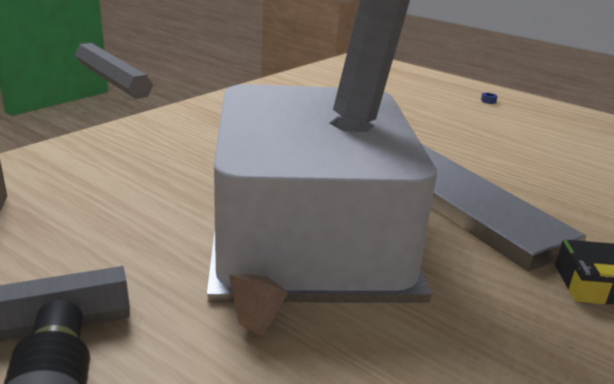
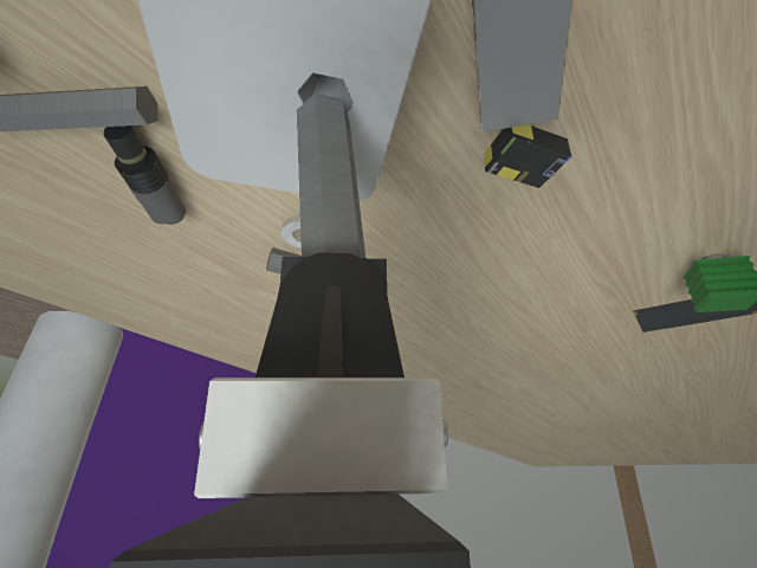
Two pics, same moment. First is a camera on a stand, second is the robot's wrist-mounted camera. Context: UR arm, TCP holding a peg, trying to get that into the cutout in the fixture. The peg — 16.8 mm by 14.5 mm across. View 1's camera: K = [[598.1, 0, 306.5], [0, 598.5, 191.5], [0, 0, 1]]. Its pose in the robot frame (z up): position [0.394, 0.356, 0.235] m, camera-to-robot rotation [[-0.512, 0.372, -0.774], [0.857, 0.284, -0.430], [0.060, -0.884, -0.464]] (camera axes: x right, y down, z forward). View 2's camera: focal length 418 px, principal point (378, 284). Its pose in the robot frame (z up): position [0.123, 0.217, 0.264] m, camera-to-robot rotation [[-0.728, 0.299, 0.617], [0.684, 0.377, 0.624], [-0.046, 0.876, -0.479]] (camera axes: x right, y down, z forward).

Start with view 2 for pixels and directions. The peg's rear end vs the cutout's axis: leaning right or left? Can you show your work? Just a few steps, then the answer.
Leading end at (323, 115)
30 mm back along its center line: (329, 190)
If it were straight, that would be at (311, 189)
The difference has a component of 17.5 px right
At about 3.67 px/mm, that's 17.5 / 3.67 = 4.8 mm
Its rear end leans asin(4.8 / 30) = 9° that way, so its leading end points left
Final answer: right
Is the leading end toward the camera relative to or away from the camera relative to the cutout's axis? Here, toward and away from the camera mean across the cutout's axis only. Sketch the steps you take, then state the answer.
View 2: leading end at (323, 115), cutout at (325, 98)
View 1: leading end at (354, 114), cutout at (352, 123)
Let g be the gap along the axis, d the offset away from view 2's camera, and s the offset to the right in view 2
s ≈ 0.2 mm
In view 2 it looks 4.9 mm out along the axis: 0.62 g + 0.78 d = 4.9
In view 1 it looks 3.5 mm out along the axis: 0.93 g - 0.35 d + 0.05 s = 3.5
Solving: g = 4.7 mm, d = 2.5 mm
Final answer: away
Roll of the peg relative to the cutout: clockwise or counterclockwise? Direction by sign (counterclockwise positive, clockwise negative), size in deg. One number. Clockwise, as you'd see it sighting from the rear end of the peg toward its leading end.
-8
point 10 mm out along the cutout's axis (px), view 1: (354, 98)
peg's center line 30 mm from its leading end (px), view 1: (375, 35)
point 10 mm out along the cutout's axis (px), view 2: (322, 120)
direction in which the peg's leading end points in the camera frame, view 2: [-0.11, -0.88, 0.47]
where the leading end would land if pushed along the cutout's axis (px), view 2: (325, 105)
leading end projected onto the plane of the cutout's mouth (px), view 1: (353, 126)
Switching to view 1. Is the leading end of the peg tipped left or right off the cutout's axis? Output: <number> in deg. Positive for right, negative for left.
-9
